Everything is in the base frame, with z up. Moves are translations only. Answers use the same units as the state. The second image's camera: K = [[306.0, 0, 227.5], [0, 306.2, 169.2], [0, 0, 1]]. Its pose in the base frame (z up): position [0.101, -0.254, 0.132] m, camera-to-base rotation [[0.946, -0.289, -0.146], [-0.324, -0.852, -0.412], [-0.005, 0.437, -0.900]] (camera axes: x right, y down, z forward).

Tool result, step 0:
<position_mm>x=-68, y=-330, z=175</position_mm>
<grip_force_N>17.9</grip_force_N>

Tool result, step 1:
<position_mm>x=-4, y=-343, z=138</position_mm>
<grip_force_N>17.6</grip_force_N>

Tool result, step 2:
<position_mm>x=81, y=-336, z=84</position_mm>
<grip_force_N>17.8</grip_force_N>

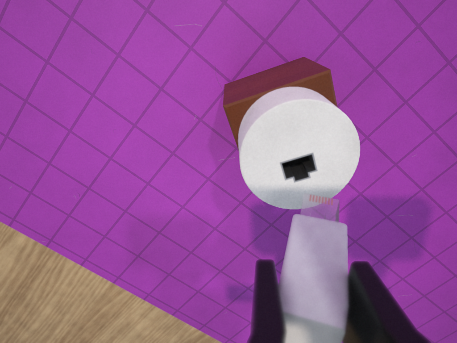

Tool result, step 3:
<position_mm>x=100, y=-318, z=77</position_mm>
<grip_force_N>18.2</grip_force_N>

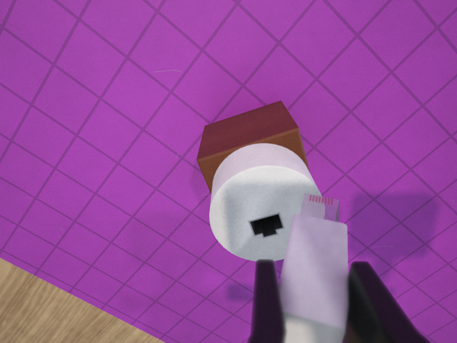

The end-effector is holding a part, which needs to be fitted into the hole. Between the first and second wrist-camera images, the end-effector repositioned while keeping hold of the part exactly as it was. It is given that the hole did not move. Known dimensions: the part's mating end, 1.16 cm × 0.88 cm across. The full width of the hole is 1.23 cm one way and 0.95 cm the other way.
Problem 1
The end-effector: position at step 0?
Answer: x=-68, y=-330, z=175

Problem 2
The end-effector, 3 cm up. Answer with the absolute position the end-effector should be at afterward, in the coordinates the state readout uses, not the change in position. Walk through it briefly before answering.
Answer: Now at x=100, y=-318, z=77
Move by x=0, y=0, z=30
x: 100 + 0 = 100
y: -318 + 0 = -318
z: 77 + 30 = 107
Answer: x=100, y=-318, z=107
